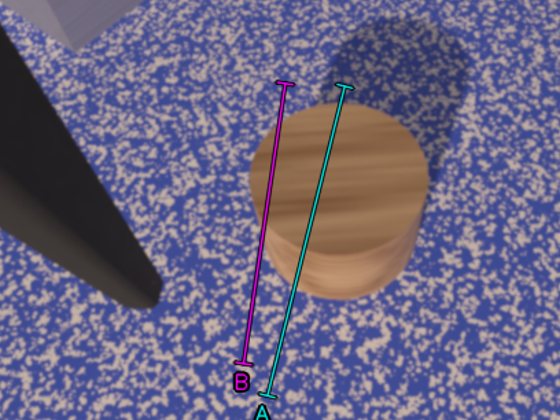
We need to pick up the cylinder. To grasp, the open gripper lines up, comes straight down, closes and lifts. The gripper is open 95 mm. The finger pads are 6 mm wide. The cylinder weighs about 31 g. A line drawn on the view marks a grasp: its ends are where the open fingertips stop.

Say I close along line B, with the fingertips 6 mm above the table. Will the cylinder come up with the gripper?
No.
